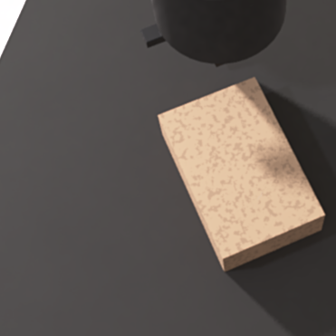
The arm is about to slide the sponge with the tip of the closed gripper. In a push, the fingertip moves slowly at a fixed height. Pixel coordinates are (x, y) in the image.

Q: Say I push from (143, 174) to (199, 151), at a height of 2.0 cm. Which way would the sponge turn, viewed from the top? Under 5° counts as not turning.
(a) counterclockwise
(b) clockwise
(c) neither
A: b
